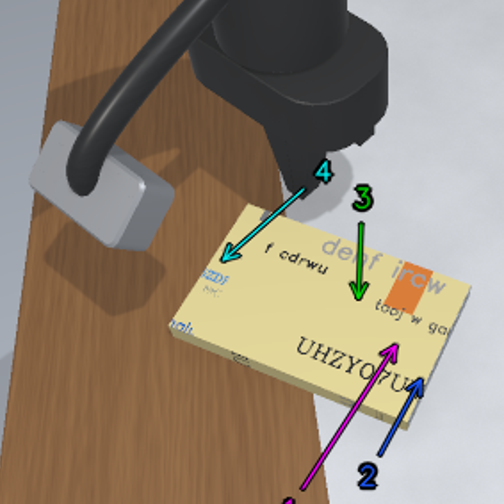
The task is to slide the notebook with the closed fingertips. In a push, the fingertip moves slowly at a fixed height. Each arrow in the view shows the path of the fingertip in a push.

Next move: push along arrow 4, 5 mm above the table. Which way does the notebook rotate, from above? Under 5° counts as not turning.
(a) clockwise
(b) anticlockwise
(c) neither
b
